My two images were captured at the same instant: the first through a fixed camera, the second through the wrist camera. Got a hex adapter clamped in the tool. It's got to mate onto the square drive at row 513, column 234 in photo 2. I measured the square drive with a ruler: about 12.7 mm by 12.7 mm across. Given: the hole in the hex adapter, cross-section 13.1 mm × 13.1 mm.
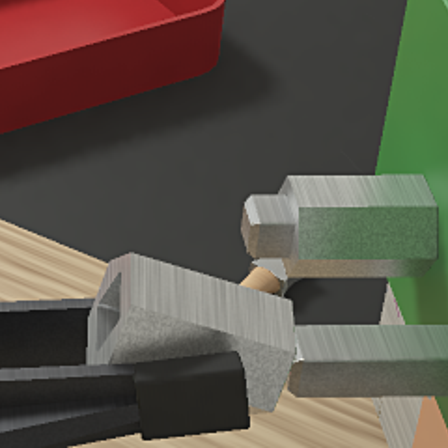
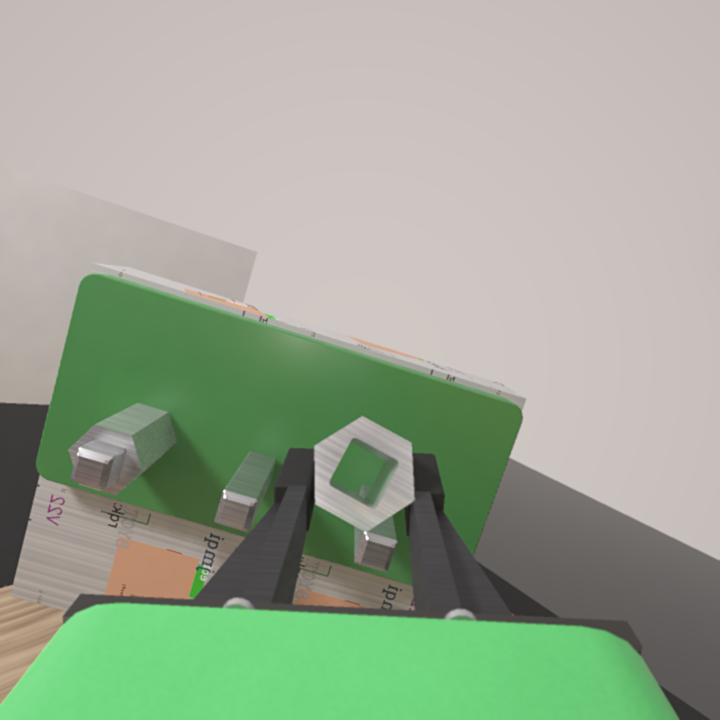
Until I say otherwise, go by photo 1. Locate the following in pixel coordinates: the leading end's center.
[269, 358]

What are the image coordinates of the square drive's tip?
[286, 361]

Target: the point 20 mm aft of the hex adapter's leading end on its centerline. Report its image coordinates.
[183, 333]

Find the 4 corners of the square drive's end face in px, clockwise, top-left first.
[284, 330], [293, 360], [288, 392], [279, 362]

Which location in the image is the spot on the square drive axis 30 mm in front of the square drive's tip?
[162, 362]

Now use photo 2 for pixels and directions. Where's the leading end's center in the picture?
[357, 469]

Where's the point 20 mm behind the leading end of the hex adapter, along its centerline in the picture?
[360, 471]

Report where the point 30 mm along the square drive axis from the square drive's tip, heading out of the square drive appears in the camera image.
[210, 558]

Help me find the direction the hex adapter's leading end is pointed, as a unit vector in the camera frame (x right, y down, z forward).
[-0.05, 0.19, 0.98]

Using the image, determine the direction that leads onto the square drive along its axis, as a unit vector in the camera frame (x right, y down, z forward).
[-0.01, -0.13, 0.99]

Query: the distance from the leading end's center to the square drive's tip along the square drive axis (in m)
0.015

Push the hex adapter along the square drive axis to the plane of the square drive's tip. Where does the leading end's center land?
[356, 454]

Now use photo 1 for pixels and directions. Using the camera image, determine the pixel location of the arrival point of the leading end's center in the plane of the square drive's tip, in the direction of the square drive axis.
[338, 358]

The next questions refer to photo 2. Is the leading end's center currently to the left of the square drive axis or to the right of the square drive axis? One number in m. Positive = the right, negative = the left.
0.034

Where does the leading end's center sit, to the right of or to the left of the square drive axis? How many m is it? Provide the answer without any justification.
0.034 m right

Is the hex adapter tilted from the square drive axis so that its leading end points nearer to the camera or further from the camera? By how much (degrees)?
18° further

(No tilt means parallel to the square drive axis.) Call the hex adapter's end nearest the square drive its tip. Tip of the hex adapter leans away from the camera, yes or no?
Yes

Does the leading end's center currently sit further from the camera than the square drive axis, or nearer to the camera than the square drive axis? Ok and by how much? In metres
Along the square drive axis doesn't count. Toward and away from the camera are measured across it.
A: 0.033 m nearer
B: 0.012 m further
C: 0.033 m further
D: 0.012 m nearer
A

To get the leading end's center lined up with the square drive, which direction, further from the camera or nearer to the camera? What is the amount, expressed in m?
0.033 m further

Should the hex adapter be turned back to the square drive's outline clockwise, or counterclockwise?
counterclockwise

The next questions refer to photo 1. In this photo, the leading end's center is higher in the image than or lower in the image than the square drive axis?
Higher

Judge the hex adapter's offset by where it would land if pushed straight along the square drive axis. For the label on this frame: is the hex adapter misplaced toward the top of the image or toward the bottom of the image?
Top
